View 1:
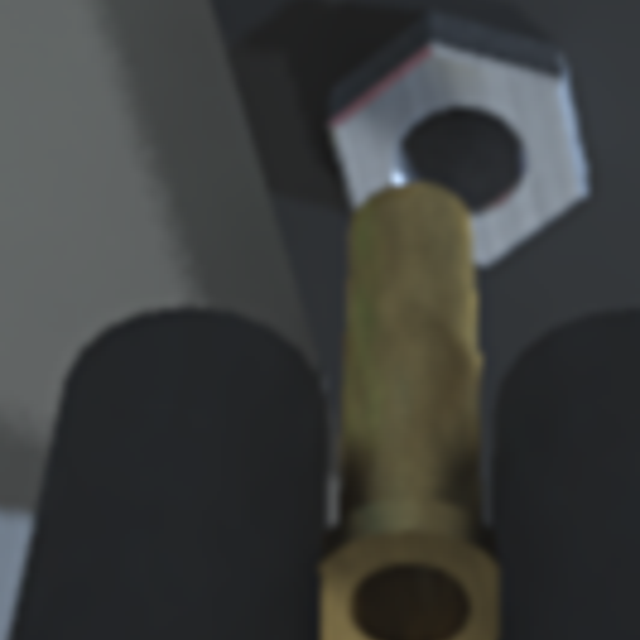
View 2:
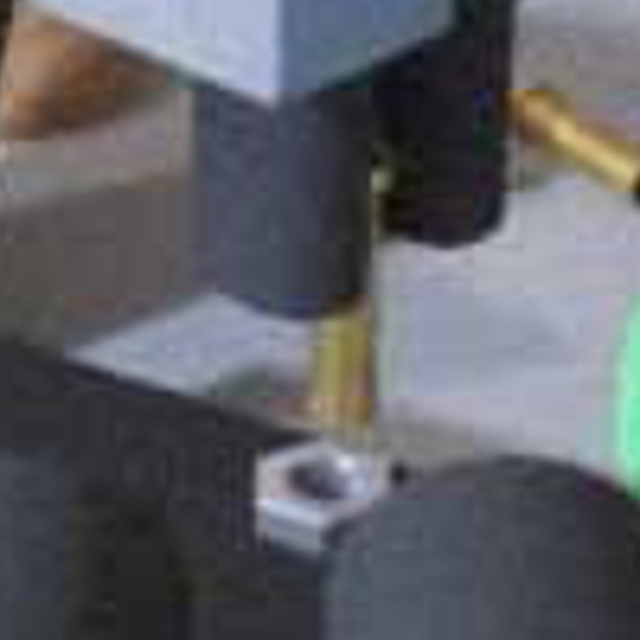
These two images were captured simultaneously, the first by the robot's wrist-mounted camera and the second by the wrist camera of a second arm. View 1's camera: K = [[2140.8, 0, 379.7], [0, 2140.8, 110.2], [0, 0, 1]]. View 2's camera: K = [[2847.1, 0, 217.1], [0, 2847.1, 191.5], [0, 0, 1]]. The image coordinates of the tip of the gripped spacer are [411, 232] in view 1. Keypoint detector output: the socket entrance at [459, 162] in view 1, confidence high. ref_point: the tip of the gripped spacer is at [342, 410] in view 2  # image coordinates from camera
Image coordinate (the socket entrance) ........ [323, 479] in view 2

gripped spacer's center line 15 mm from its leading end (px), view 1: [410, 404]
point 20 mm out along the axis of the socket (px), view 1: [466, 377]
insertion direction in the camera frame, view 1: [0.01, -0.53, 0.85]
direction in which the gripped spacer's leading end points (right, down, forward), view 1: [0.01, -0.53, 0.85]
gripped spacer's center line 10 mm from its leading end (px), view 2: [344, 324]
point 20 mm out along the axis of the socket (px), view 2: [327, 309]
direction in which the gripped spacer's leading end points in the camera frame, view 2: [-0.01, 0.89, 0.46]
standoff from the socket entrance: 7 mm
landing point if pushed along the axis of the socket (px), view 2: [340, 468]
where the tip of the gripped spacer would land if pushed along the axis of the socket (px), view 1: [411, 164]
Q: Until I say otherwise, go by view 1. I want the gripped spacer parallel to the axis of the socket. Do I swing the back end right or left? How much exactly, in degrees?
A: 0°
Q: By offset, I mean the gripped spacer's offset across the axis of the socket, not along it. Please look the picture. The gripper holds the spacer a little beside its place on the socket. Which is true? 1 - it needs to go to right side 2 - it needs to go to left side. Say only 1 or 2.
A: 1
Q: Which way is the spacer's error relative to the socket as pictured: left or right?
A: Left
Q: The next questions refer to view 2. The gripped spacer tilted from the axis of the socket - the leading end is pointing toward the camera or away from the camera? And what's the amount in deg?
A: 0°
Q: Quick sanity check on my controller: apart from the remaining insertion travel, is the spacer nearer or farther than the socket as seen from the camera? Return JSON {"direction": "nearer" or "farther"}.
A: {"direction": "farther"}
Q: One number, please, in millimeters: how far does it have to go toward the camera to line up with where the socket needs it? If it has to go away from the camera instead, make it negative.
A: +2 mm
